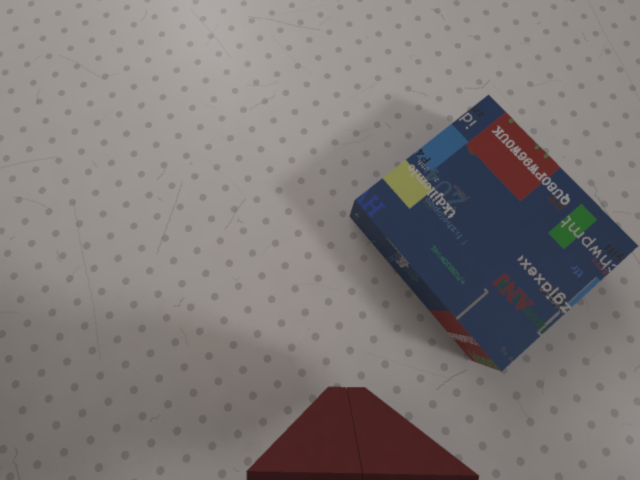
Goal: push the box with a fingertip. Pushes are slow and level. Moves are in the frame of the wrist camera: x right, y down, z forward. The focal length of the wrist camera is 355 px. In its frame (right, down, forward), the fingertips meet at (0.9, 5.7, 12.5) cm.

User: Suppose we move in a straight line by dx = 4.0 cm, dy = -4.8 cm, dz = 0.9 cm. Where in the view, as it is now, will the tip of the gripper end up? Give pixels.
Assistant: (451, 266)

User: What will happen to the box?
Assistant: It slides along with almost no turn.
